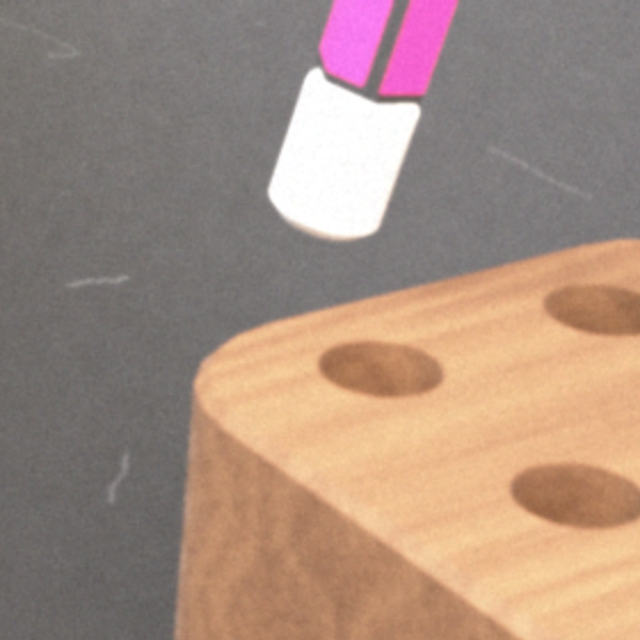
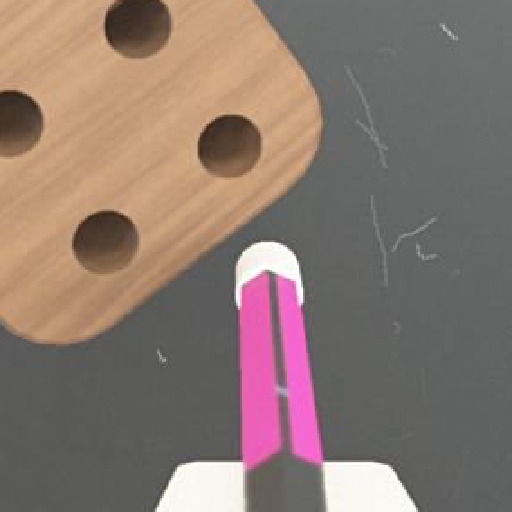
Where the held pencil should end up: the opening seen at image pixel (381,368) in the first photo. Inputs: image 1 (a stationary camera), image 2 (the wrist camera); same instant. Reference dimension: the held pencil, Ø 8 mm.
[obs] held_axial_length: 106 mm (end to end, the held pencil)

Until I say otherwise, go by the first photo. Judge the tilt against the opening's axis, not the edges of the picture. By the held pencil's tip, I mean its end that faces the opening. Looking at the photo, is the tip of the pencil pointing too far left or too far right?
It's pointing too far left.

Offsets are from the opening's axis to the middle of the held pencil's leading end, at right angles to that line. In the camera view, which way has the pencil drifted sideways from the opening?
To the left

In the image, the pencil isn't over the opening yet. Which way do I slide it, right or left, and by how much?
Right, 5.2 mm

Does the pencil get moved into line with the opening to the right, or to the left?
right

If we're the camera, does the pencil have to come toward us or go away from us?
toward us

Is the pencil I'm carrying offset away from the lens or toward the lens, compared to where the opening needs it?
It's offset away from the lens.
